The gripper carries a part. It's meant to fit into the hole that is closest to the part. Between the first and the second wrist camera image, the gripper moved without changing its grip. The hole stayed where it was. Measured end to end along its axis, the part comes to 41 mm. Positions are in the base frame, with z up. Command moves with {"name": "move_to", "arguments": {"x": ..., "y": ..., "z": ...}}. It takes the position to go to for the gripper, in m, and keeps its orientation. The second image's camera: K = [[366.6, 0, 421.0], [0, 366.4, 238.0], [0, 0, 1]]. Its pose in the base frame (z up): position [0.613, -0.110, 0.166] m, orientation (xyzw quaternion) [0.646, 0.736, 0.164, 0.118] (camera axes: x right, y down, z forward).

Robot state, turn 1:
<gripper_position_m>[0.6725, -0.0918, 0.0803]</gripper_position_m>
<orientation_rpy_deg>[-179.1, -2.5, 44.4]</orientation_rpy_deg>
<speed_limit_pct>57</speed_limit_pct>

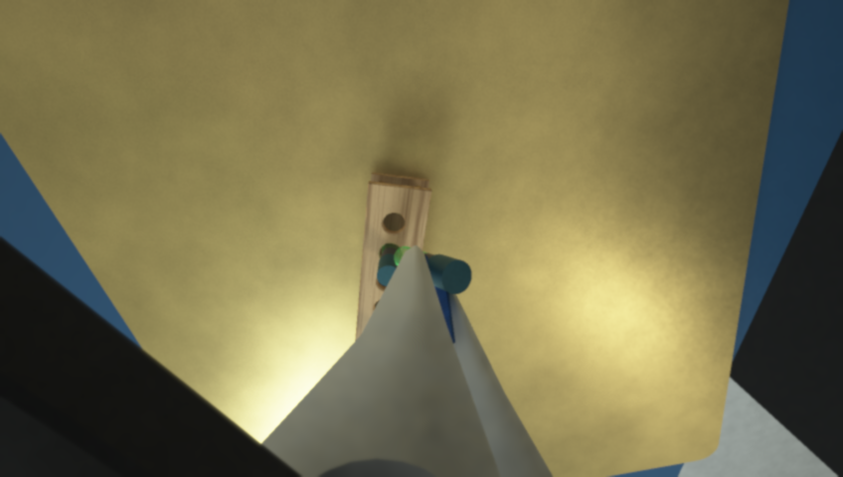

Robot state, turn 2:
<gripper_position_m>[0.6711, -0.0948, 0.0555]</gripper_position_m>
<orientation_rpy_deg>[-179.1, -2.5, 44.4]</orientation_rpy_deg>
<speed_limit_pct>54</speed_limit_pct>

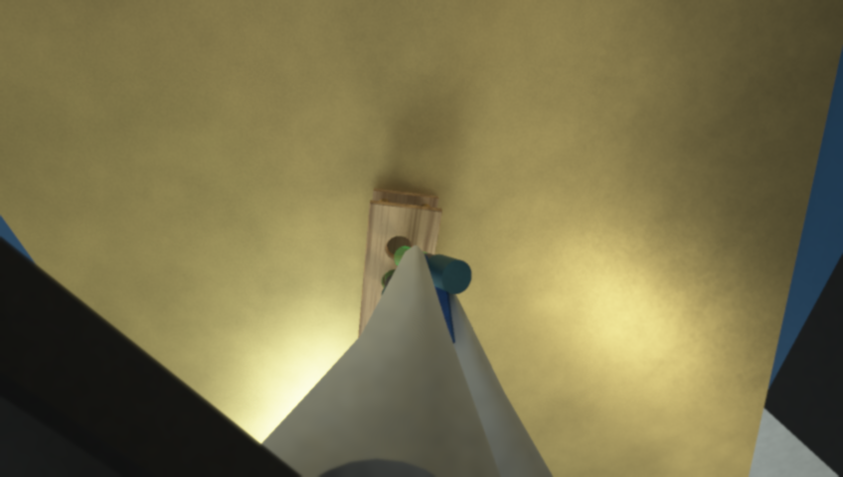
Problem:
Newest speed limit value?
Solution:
54%

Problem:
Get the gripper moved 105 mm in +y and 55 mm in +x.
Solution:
{"name": "move_to", "arguments": {"x": 0.7261, "y": 0.0102, "z": 0.0555}}

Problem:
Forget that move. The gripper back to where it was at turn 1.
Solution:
{"name": "move_to", "arguments": {"x": 0.6725, "y": -0.0918, "z": 0.0803}}
